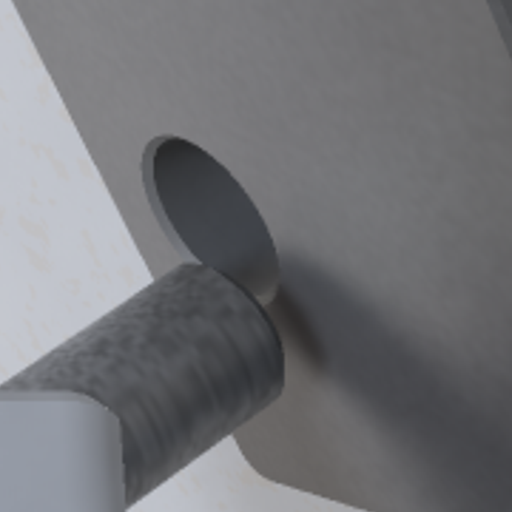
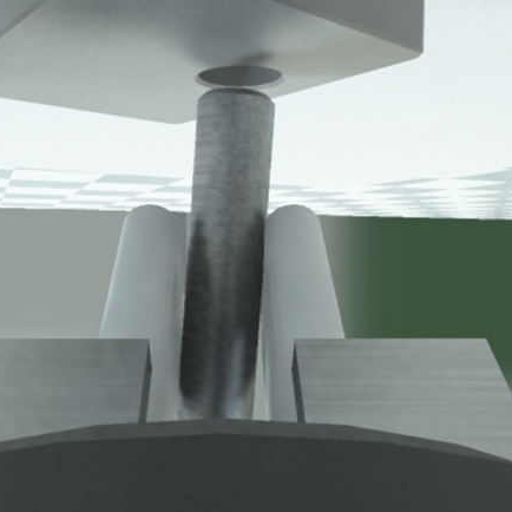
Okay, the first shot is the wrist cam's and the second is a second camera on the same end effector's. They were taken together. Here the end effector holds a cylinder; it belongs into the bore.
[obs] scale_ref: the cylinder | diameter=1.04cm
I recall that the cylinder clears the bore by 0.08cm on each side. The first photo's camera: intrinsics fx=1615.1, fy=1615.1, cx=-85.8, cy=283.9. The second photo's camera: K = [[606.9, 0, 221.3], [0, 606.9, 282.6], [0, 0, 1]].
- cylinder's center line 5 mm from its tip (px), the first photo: [176, 367]

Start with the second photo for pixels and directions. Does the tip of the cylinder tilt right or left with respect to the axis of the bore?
right
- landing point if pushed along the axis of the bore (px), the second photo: [237, 64]
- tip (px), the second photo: [237, 96]
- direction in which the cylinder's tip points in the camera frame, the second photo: [0.07, -1.00, -0.05]
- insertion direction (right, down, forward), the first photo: [0.80, -0.53, 0.29]
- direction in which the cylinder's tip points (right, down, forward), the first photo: [0.79, -0.50, 0.35]
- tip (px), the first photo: [235, 326]
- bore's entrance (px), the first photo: [208, 222]

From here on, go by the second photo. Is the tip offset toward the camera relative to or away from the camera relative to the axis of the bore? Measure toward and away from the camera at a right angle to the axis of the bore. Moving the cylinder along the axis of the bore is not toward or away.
toward

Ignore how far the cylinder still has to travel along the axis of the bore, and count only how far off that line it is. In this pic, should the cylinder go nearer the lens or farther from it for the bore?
Farther
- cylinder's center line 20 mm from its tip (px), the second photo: [226, 246]
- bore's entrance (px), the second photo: [240, 79]
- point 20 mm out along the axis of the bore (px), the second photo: [239, 219]
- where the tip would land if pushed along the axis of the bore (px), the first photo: [282, 292]
